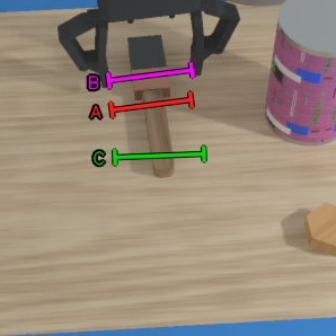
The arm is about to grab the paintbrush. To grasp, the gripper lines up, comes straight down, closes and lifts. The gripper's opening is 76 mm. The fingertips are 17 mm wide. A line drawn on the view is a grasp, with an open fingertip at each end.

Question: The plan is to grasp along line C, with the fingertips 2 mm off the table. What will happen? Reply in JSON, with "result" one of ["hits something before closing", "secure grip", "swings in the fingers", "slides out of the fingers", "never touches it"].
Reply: {"result": "secure grip"}
